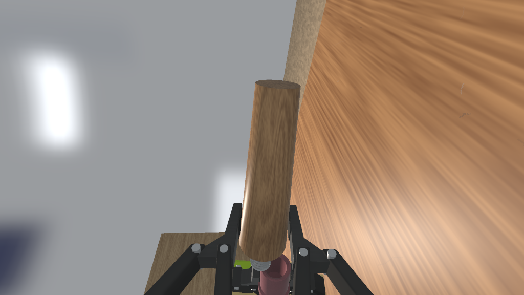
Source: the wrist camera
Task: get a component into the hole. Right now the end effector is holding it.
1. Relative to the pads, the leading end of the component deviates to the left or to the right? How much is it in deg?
left, 2.8 deg

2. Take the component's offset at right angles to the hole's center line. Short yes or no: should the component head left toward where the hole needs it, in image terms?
No

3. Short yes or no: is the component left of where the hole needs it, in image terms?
Yes

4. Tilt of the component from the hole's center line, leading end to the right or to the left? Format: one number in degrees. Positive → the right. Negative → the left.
-2.6

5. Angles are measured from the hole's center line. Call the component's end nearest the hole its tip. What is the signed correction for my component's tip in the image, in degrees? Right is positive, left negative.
2.6°

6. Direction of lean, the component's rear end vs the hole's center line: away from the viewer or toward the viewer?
away

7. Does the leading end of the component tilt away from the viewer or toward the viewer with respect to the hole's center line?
toward

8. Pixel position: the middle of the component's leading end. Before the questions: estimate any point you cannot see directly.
(260, 261)

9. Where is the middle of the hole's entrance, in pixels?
(275, 265)

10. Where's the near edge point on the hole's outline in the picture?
(275, 276)

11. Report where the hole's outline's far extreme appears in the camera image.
(275, 254)

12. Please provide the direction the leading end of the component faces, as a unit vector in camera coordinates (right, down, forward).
[-0.07, 0.89, 0.45]

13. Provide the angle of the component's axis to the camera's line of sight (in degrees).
35.2 deg

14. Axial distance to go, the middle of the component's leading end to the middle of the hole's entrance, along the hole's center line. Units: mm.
2.7 mm

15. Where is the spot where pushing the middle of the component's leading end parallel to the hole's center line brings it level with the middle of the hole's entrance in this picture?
(260, 263)

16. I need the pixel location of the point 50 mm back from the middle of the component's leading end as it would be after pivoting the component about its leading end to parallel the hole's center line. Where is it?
(261, 214)

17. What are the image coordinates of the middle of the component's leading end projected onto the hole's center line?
(275, 263)
